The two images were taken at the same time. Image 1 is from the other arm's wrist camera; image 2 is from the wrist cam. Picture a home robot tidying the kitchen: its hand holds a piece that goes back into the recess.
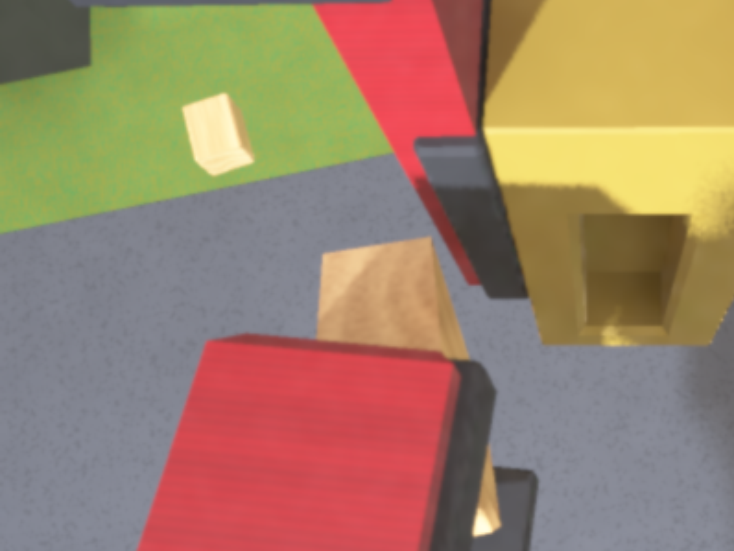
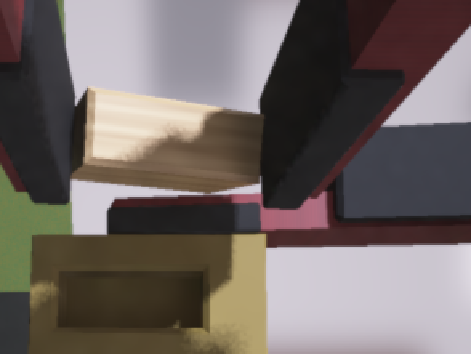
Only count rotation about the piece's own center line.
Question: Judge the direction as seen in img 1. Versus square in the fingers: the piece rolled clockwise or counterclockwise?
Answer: Clockwise

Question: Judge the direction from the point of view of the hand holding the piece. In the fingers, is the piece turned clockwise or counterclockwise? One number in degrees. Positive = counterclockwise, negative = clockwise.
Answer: -2.5

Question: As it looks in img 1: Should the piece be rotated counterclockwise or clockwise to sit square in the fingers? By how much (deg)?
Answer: Counterclockwise, 2.5°

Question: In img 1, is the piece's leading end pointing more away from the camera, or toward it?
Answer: Away
